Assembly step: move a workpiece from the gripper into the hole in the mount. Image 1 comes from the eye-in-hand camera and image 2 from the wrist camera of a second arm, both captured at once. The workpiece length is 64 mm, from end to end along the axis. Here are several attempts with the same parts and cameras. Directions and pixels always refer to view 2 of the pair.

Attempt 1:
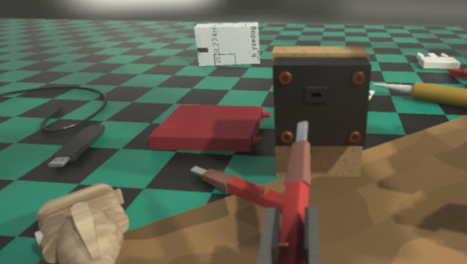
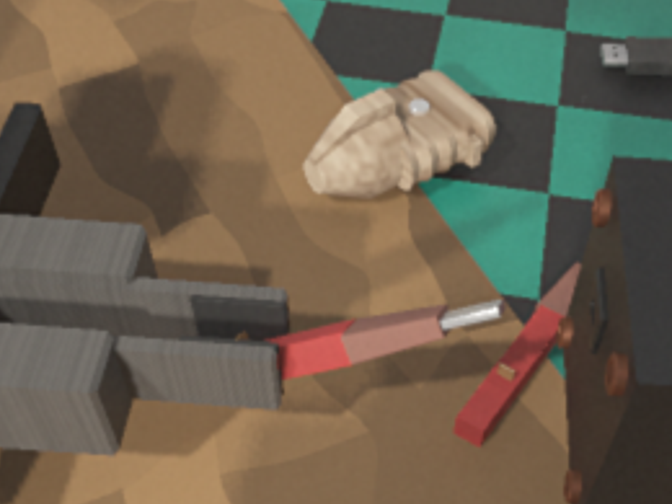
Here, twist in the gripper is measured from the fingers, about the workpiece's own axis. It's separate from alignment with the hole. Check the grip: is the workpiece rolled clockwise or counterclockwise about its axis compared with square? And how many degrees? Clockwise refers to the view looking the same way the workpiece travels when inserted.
29° counterclockwise
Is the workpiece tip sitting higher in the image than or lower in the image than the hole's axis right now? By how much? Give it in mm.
0.6 mm lower
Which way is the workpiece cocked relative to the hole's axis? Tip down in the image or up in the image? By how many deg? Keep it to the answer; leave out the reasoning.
16° up
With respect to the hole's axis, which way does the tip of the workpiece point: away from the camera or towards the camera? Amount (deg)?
25° towards
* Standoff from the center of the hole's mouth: 12.8 mm

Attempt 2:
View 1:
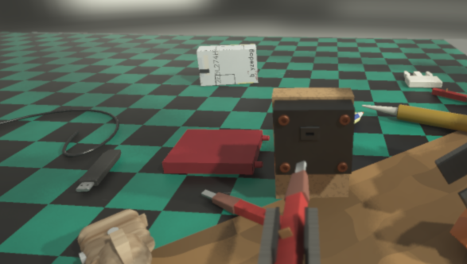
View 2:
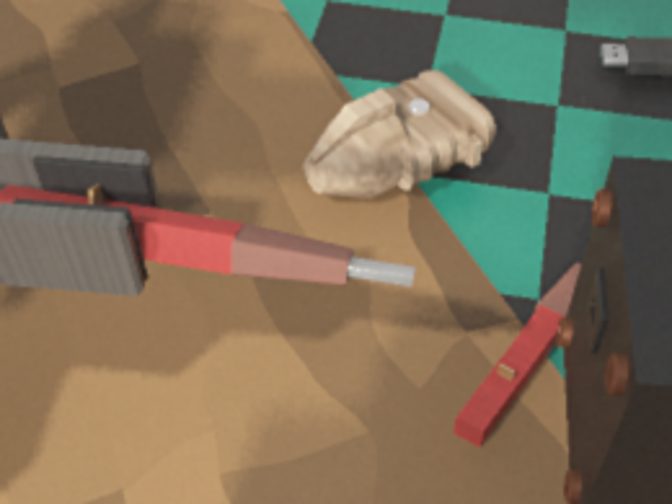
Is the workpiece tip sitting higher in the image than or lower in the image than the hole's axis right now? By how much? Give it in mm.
3.1 mm higher
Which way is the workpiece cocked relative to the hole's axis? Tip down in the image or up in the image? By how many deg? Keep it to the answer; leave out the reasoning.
5° down
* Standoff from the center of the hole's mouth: 27.5 mm

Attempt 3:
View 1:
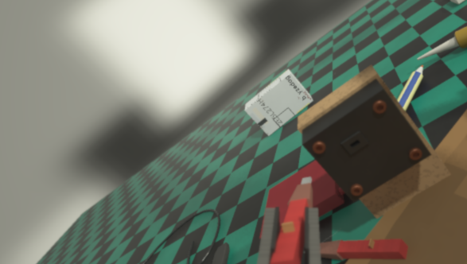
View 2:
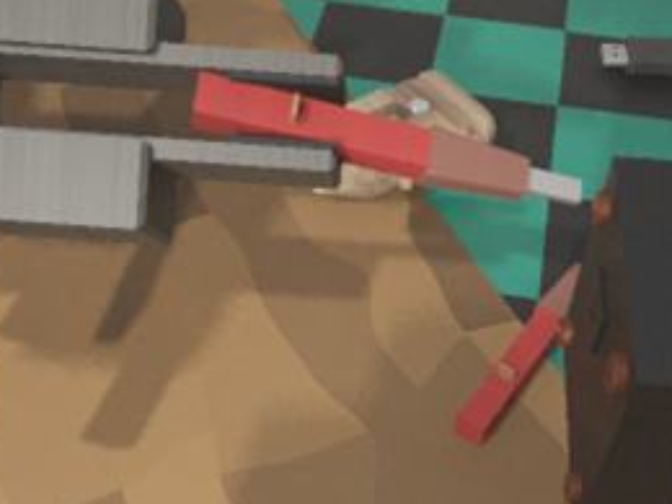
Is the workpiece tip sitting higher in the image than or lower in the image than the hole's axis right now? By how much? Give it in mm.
18.3 mm higher
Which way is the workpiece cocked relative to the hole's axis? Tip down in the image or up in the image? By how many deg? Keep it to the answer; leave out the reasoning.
8° down
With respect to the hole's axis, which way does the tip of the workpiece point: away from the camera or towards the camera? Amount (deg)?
13° away
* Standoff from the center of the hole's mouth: 0.4 mm

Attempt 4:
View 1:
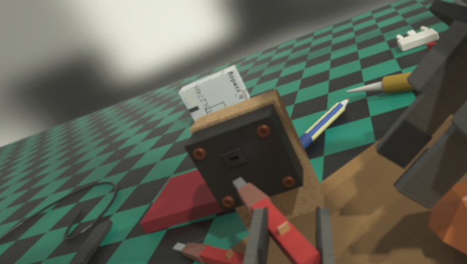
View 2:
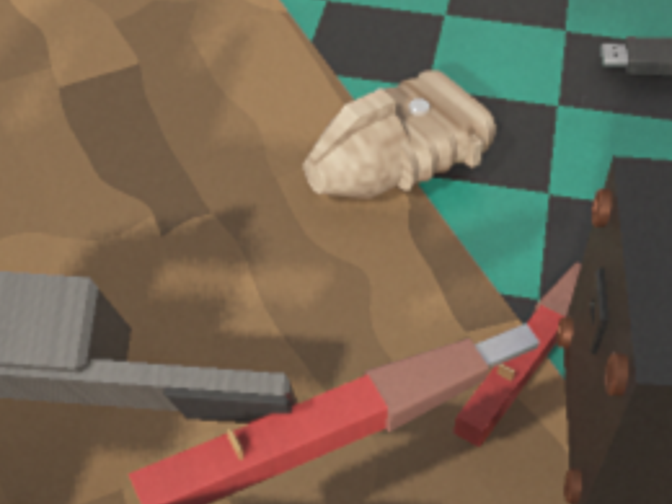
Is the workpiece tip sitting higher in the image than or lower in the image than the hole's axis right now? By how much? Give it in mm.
4.5 mm lower
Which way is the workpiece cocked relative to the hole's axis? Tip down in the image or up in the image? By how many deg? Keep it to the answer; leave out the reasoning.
24° up
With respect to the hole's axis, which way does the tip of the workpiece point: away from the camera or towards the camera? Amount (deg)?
21° away
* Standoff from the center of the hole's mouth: 8.2 mm
